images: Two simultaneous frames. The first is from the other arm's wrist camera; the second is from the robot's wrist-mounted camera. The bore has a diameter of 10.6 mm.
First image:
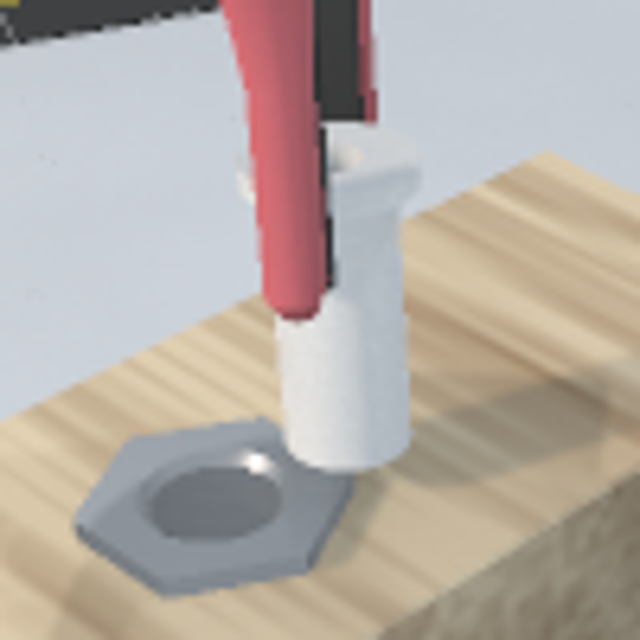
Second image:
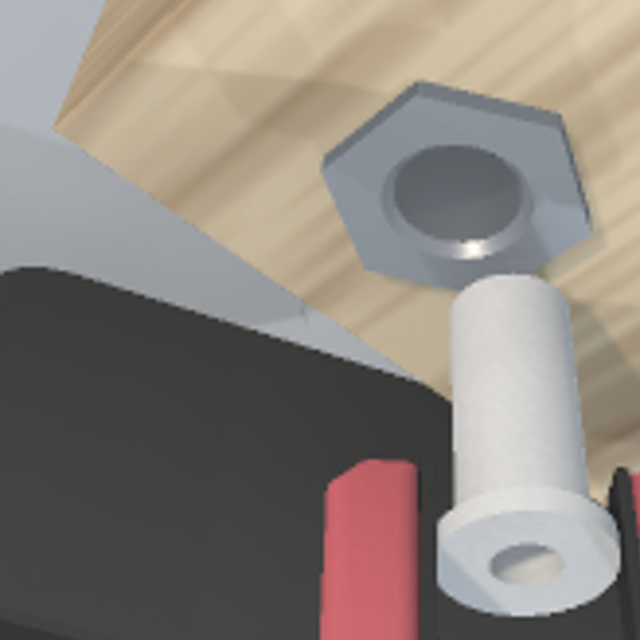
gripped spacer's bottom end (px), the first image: (349, 438)
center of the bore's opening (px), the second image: (457, 203)
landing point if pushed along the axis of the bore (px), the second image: (510, 297)
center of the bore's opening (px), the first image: (215, 494)
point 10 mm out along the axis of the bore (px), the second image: (448, 292)
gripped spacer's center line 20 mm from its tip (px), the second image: (522, 512)
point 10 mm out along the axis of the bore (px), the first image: (200, 392)
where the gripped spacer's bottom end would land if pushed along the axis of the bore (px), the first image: (351, 460)
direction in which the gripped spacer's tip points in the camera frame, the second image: [0.01, -0.70, 0.71]
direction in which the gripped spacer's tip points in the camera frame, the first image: [-0.02, 0.81, 0.58]
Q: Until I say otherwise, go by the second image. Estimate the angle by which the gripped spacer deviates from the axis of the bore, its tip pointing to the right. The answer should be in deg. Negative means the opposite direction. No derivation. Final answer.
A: -5
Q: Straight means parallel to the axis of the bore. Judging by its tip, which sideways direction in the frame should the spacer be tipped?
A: Right
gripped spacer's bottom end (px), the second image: (509, 315)
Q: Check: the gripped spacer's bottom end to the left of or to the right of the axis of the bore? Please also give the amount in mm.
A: right, 5.0 mm
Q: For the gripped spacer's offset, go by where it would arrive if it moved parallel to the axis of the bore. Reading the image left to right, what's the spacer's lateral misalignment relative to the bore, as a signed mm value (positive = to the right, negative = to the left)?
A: +5.0 mm
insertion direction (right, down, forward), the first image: [-0.02, 0.75, 0.66]
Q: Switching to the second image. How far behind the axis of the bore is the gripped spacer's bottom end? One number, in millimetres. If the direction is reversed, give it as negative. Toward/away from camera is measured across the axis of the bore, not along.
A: 10.4
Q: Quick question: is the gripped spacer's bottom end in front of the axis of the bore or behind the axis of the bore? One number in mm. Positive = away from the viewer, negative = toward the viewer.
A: 10.4
